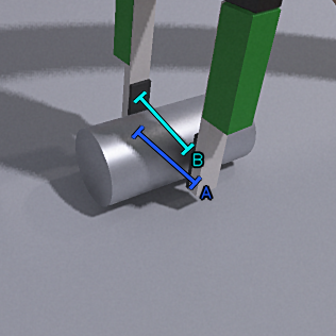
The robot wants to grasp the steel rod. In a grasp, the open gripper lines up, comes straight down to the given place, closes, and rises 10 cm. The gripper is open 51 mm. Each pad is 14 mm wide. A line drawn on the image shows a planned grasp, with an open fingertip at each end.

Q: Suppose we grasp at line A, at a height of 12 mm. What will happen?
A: It's held firmly, and lifts cleanly.
